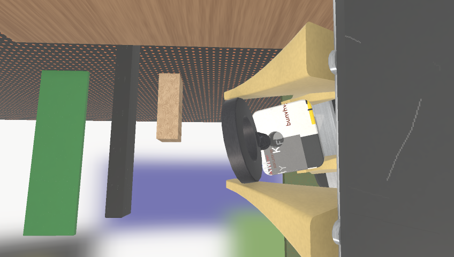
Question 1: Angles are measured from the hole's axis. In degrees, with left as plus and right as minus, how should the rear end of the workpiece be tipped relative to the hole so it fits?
+1.8°
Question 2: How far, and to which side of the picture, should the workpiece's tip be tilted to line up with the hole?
1.8° to the right
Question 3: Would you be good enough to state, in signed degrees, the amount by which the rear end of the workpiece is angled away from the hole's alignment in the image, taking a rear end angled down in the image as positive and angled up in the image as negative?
-4.0°
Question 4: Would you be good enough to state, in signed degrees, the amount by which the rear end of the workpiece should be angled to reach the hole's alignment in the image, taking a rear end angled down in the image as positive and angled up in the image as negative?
+4.0°
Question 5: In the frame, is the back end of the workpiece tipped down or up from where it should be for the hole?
up
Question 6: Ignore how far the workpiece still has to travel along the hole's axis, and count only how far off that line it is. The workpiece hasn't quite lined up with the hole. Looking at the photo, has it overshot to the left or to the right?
It has overshot to the left.
